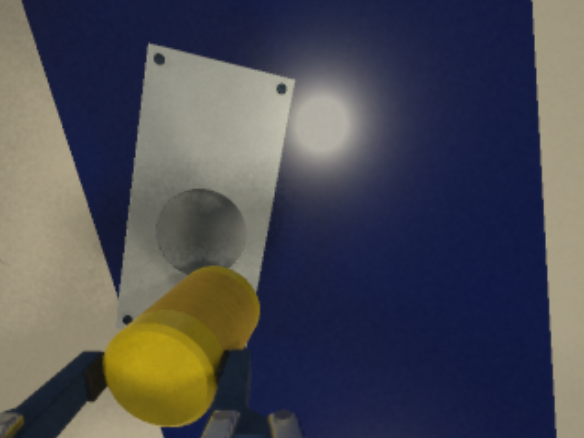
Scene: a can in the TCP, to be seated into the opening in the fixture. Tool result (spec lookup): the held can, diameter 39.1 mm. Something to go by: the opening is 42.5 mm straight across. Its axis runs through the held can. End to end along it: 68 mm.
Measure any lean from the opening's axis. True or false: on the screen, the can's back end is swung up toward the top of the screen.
False
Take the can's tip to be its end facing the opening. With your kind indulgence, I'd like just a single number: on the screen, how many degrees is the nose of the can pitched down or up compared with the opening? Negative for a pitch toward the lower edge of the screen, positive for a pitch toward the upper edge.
+5°
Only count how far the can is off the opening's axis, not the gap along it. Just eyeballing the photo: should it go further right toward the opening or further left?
It should go further left.
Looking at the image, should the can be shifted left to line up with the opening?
Yes
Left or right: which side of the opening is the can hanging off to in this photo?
right
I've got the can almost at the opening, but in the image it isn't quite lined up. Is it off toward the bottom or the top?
bottom
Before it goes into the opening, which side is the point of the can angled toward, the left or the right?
It's angled toward the right.
